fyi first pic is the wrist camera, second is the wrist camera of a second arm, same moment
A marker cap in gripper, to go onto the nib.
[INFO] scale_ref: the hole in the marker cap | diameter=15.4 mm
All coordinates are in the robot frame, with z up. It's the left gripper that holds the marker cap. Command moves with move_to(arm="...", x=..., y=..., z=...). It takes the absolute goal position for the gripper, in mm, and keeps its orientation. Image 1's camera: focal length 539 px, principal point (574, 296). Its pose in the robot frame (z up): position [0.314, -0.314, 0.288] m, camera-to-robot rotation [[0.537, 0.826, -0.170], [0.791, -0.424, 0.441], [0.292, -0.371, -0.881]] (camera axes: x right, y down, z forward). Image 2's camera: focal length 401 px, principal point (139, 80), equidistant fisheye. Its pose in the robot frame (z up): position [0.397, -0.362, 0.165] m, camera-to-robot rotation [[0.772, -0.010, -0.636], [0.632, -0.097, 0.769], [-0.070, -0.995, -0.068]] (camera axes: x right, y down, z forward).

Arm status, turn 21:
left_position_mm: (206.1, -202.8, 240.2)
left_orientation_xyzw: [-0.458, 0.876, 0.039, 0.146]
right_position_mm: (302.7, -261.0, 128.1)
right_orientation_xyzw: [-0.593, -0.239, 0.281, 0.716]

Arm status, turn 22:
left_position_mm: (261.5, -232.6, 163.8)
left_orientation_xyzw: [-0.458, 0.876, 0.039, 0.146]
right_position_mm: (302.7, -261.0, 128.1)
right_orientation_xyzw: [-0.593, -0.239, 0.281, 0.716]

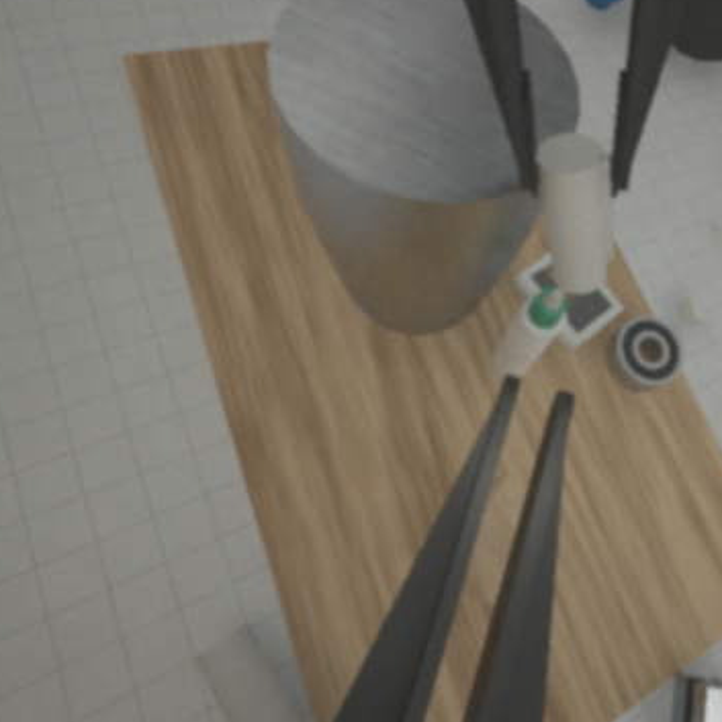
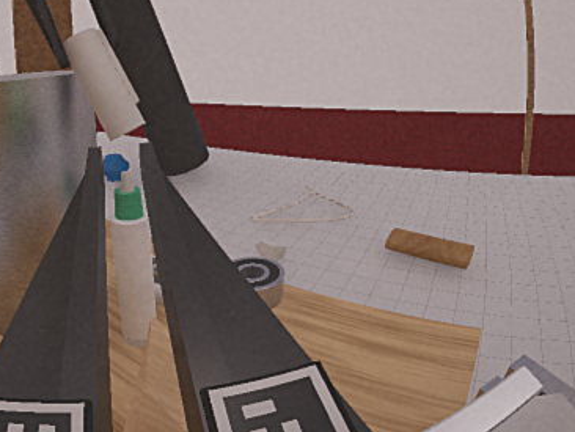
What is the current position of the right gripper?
(302.7, -261.0, 128.1)
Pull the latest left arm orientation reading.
[-0.458, 0.876, 0.039, 0.146]
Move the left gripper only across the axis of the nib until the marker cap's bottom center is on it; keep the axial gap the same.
move_to(arm="left", x=259.9, y=-234.4, z=163.8)
